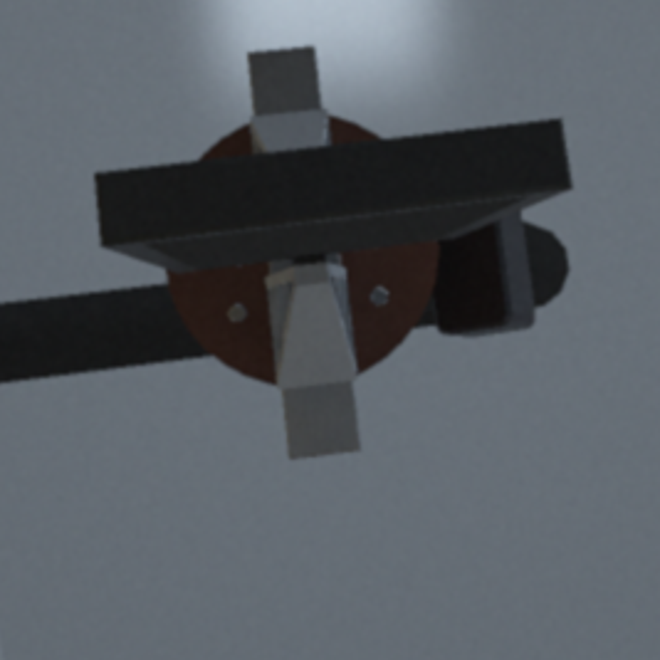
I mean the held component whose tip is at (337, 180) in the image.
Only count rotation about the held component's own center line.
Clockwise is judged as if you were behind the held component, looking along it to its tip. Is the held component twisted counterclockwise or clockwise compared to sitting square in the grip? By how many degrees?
1° clockwise
